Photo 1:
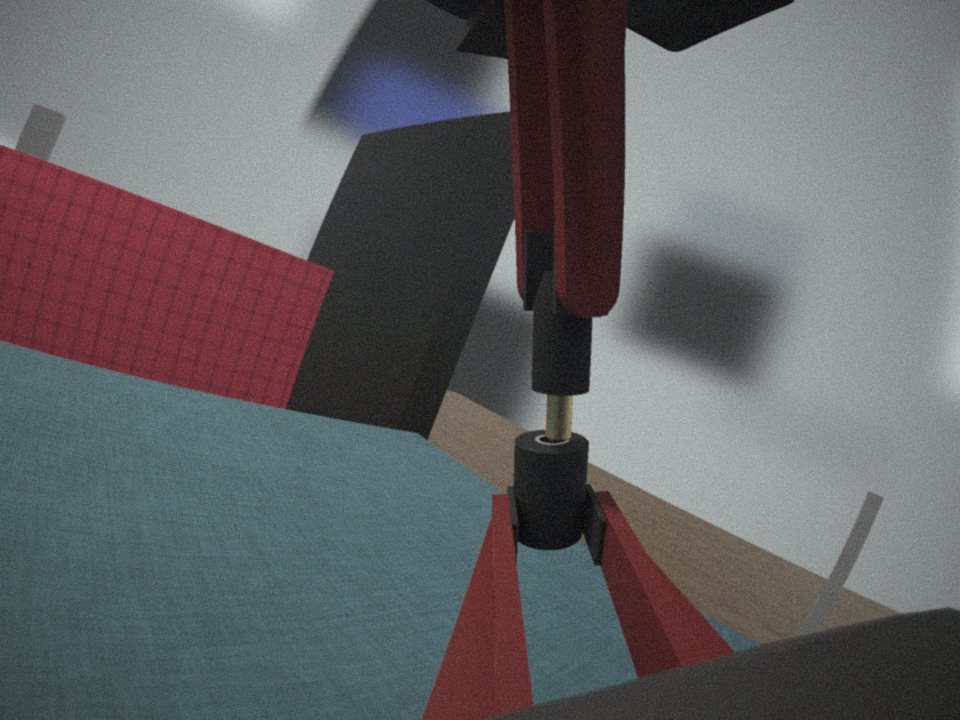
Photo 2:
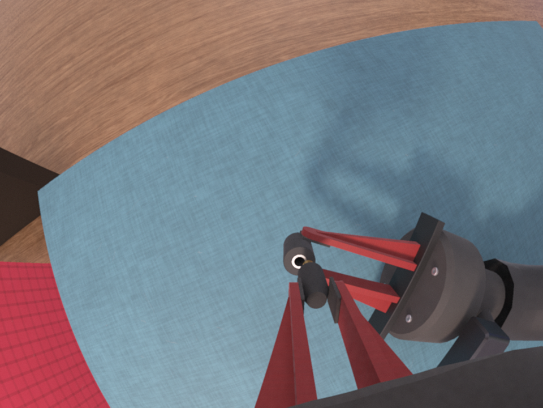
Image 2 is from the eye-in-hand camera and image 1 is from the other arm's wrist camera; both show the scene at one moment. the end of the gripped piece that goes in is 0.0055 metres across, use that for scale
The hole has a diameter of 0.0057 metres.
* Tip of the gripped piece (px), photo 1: [557, 439]
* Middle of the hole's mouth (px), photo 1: [551, 439]
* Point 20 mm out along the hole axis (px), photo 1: [554, 350]
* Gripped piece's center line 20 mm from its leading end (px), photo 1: [561, 346]
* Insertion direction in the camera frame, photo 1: [0.00, 0.99, 0.14]
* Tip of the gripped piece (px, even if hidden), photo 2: [308, 264]
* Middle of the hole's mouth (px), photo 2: [299, 261]
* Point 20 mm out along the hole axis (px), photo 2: [301, 279]
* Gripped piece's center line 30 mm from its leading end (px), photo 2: [315, 294]
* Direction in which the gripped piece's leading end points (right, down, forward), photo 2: [0.03, -0.20, 0.98]
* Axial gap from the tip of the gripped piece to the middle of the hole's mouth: 0.0015 m
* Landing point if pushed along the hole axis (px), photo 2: [307, 263]
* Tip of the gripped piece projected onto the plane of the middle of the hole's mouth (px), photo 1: [557, 445]
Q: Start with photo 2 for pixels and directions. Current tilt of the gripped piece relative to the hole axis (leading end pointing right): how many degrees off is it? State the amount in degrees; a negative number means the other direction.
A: -1
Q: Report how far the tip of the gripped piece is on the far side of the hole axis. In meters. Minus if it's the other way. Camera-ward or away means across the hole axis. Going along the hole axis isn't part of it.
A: 0.0017
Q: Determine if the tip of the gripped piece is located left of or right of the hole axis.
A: Right
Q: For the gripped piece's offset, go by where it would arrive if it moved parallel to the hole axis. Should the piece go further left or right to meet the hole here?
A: left
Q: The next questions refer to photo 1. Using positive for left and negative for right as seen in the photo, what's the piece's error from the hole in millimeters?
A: -1.3 mm
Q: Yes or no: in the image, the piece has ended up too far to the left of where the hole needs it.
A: No
